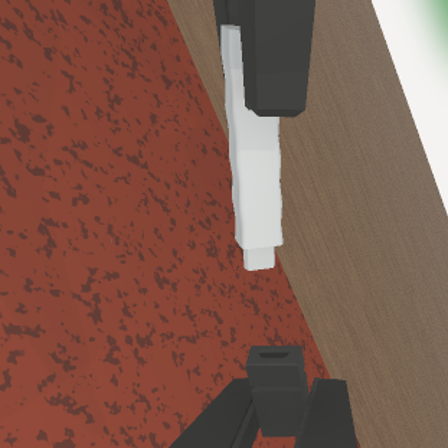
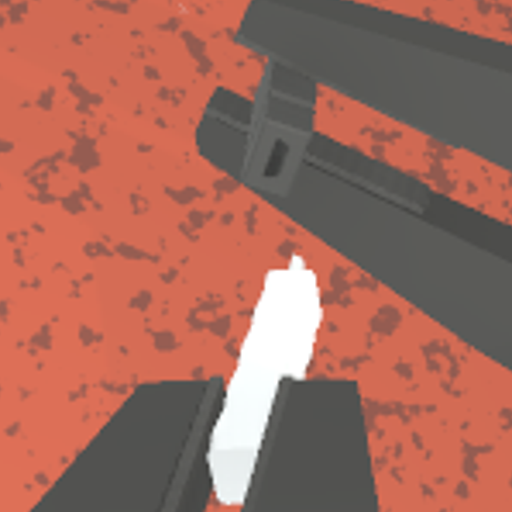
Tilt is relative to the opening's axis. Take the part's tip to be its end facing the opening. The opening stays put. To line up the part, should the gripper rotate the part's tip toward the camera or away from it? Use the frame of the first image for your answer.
Rotate the tip 6° away from the camera.

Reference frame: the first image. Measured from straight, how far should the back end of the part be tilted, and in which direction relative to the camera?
6°, toward the camera

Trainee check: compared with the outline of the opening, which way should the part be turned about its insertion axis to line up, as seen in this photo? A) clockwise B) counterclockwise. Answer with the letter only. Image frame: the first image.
A

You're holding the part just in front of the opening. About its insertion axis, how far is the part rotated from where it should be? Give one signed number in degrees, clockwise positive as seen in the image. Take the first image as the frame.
-27°

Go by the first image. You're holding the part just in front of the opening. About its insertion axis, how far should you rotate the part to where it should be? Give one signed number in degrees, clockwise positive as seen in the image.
+27°

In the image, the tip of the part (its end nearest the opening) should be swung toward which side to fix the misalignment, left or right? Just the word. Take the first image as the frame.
right

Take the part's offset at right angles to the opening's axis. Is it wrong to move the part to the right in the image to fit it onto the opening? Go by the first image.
Yes

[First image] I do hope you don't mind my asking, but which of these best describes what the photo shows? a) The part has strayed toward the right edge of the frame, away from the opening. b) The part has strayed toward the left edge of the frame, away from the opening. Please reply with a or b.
a

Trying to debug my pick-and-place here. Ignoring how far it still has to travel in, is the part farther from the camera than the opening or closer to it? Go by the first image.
Closer

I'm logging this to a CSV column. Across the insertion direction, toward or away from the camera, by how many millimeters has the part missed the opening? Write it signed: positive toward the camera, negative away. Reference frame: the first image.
5

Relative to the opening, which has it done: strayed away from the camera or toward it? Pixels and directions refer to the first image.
toward
